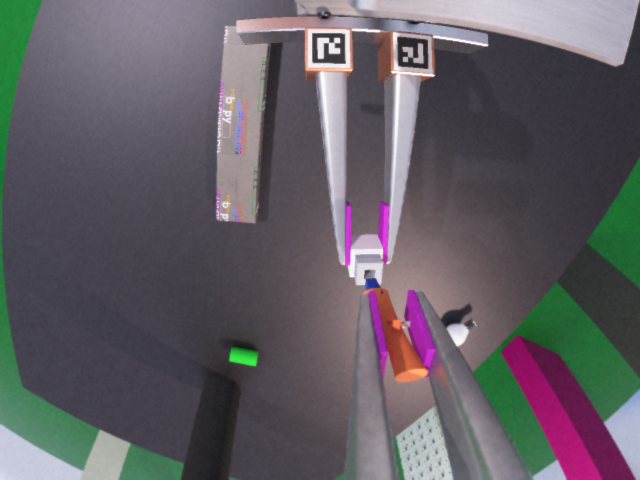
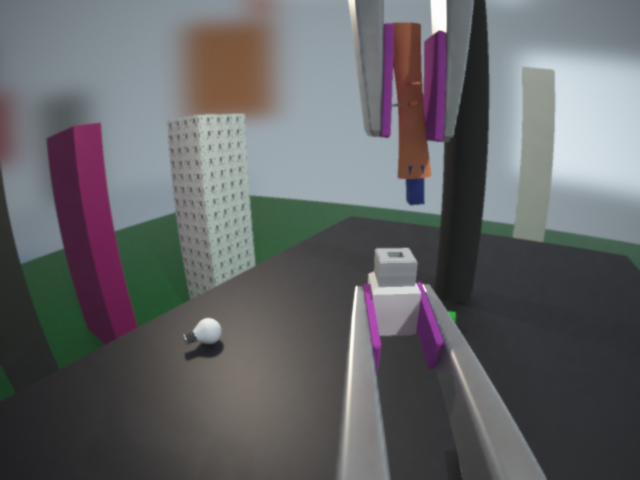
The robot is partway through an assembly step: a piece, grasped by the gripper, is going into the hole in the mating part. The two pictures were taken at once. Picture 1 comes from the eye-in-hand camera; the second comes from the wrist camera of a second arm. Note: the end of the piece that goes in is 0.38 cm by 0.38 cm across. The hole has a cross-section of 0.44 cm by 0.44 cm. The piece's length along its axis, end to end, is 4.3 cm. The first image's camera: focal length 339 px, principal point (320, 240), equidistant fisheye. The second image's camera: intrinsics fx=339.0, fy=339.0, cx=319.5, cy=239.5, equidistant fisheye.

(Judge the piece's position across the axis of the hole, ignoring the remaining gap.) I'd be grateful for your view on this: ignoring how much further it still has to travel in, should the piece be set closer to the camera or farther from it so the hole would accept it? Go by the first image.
farther

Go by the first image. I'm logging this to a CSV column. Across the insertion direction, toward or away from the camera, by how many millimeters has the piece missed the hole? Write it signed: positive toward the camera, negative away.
7.5

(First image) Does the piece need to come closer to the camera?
No.

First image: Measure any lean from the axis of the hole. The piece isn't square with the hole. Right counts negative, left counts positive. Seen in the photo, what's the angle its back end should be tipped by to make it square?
5°
